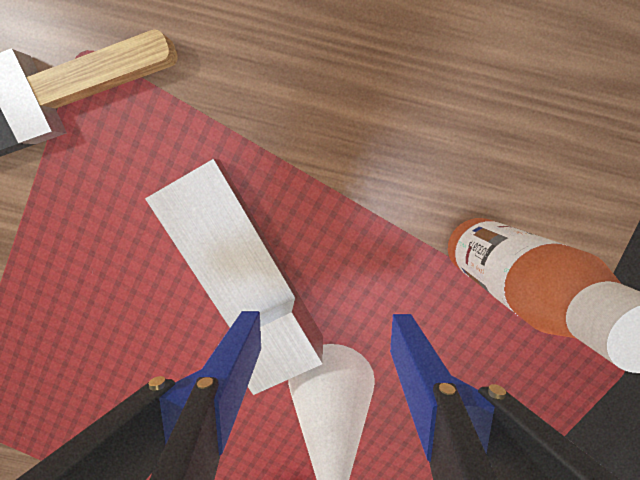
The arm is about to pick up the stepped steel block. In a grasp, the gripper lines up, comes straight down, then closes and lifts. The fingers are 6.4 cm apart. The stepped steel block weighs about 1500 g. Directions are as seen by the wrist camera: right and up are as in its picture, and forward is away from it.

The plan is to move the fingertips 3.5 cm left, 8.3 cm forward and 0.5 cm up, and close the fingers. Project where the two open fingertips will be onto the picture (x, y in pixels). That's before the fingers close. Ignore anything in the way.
(236, 292) and (319, 293)

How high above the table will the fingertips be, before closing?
1.4 cm

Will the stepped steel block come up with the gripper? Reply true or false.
false

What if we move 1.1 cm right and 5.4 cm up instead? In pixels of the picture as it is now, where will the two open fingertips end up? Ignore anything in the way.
(284, 220) and (414, 222)

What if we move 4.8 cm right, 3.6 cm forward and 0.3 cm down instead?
(350, 317) and (455, 319)
